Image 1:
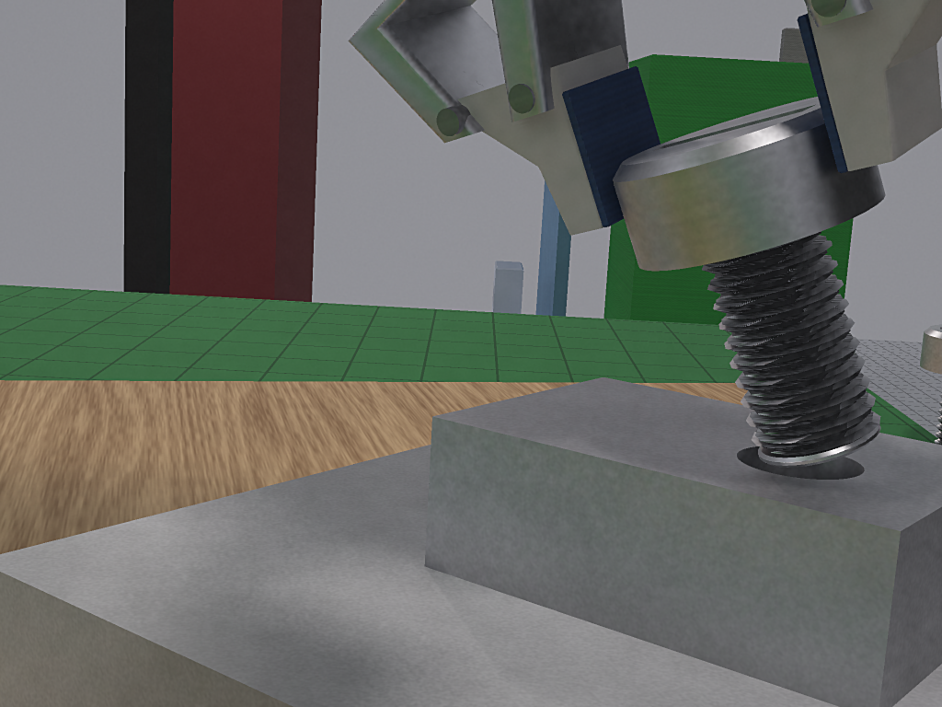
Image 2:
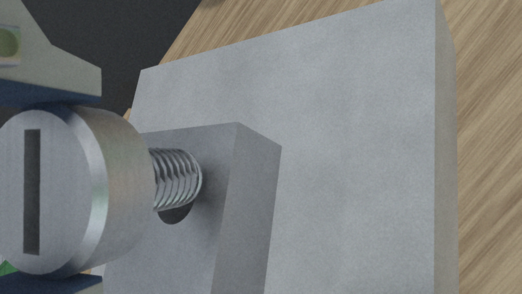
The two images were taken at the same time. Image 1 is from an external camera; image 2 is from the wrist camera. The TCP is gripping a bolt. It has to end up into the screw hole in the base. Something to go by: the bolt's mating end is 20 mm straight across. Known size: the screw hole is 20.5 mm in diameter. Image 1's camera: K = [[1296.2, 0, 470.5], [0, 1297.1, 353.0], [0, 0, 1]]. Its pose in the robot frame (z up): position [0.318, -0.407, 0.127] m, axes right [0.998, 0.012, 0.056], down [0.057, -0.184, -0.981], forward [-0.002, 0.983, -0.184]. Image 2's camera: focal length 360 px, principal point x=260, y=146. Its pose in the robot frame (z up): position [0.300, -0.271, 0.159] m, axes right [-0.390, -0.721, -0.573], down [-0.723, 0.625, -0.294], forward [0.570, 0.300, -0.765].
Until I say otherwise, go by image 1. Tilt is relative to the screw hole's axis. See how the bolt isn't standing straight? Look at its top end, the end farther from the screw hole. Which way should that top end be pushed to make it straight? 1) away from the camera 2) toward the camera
1
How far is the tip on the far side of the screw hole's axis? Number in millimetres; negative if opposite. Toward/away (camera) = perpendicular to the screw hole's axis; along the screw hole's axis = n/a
-7.6
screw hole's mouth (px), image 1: x=799, y=461
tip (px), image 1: x=819, y=443
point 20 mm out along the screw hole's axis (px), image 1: x=812, y=342
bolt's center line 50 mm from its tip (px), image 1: x=732, y=138
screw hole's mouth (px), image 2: x=175, y=195
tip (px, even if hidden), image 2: x=178, y=177
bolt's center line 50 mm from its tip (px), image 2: x=38, y=190
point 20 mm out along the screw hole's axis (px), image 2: x=127, y=183
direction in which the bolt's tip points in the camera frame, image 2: [0.38, 0.02, 0.92]
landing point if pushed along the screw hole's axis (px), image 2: x=189, y=180
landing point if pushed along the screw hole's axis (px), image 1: x=816, y=475
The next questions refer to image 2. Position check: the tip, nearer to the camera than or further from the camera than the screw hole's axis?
nearer
